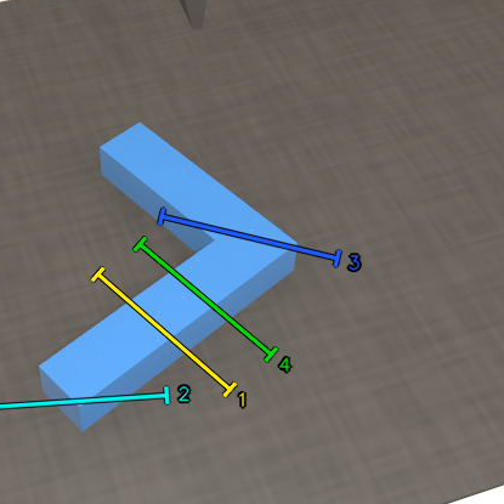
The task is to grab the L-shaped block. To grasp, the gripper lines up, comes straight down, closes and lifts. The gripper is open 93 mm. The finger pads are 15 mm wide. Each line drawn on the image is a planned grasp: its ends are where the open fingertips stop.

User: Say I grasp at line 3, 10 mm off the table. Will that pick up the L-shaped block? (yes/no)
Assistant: no
